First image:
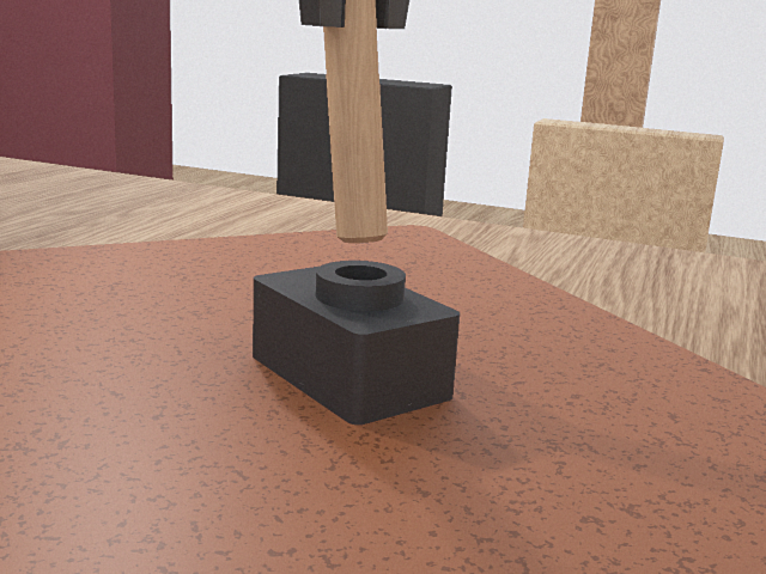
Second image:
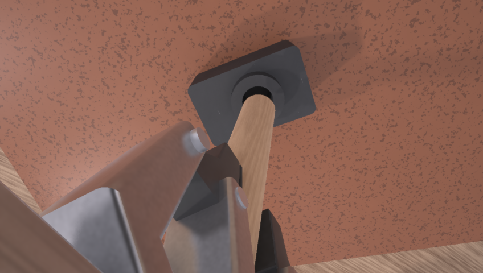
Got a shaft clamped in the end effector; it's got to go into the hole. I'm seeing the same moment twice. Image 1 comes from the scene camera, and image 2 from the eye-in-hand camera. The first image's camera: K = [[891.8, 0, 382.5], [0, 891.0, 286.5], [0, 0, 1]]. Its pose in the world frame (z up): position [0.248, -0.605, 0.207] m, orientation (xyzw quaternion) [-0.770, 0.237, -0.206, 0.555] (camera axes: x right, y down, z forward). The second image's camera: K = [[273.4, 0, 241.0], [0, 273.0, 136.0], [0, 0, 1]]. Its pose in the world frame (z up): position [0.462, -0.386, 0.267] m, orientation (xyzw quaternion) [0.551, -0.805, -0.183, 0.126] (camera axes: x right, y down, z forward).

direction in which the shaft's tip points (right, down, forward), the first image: [0.06, 0.98, 0.17]
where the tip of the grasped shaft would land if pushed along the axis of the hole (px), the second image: (257, 101)
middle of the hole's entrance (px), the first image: (361, 272)
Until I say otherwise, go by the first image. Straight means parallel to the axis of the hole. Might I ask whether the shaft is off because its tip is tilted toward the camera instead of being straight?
Yes
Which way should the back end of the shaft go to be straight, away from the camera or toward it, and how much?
Toward the camera, 8.0 degrees.
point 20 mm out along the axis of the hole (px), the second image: (260, 114)
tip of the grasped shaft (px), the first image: (362, 240)
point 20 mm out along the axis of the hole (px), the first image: (364, 213)
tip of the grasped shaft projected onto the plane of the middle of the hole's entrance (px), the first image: (360, 272)
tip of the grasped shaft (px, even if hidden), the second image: (259, 108)
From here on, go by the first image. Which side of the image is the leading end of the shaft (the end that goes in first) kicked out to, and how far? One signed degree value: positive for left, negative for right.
-6.2°
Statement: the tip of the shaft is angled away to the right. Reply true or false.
true
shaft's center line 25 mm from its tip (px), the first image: (357, 163)
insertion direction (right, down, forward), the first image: [-0.05, 0.95, 0.30]
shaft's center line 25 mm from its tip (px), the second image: (253, 131)
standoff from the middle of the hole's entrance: 10.9 mm
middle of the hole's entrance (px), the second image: (257, 101)
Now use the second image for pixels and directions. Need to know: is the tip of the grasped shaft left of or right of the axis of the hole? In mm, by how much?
0.1 mm right
